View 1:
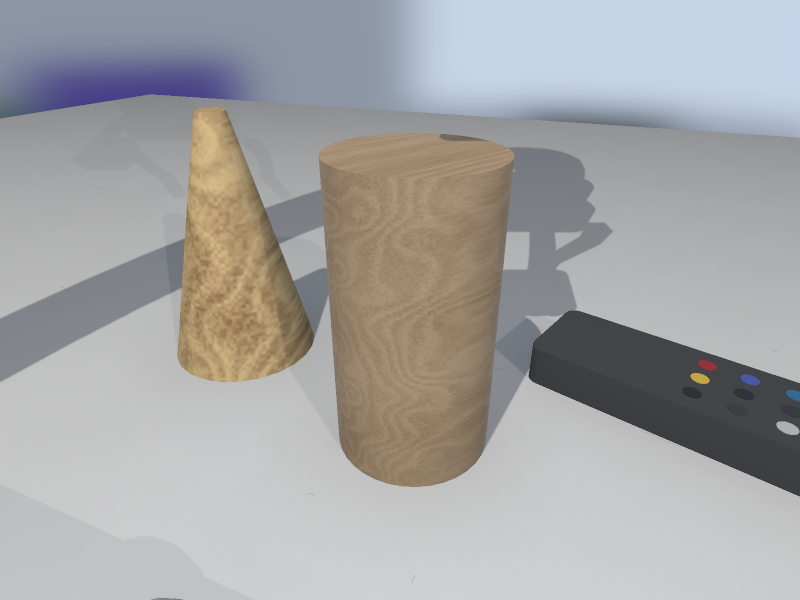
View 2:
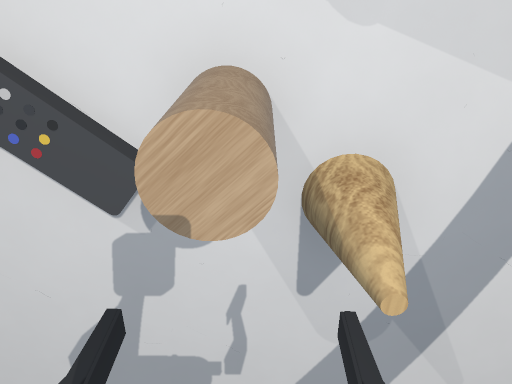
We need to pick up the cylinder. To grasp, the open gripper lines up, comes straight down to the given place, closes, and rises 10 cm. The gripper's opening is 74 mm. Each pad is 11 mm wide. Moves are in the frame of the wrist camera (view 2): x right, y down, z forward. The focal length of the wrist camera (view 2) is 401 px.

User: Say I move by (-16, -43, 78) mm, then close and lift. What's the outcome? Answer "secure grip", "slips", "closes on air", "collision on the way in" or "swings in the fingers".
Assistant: slips

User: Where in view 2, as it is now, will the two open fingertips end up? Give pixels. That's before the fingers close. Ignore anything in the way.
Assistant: (142, 194) and (279, 195)

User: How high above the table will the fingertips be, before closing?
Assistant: 71 mm
